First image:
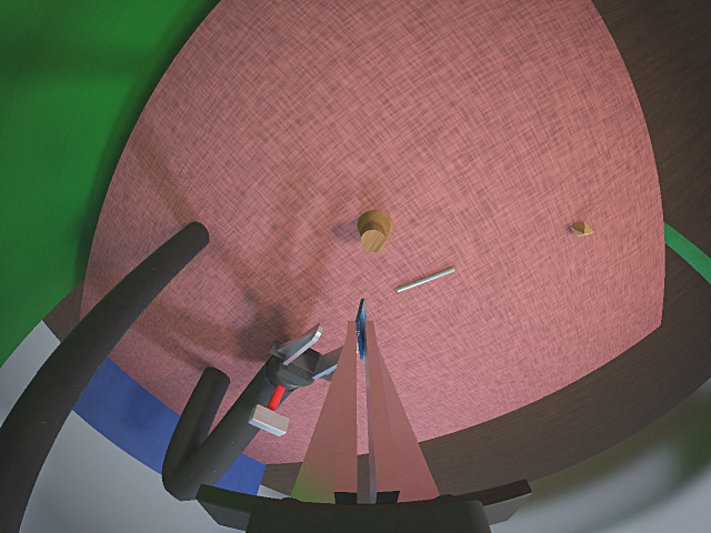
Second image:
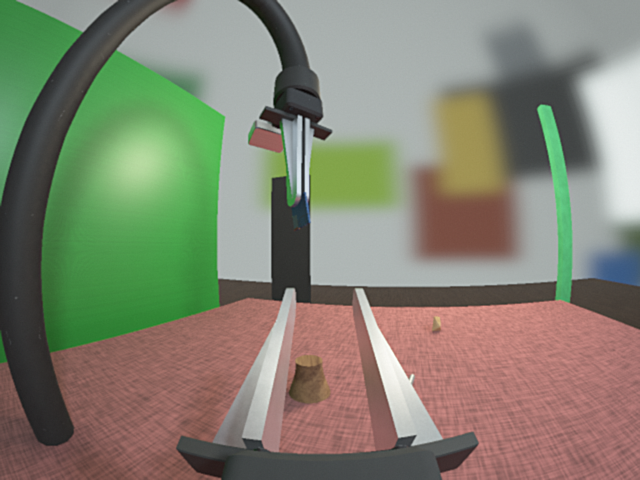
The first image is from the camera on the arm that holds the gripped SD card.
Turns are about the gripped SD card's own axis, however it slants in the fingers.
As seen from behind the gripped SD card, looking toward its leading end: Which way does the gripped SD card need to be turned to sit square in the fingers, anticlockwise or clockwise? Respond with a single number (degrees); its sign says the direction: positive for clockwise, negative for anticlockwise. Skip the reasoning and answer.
7
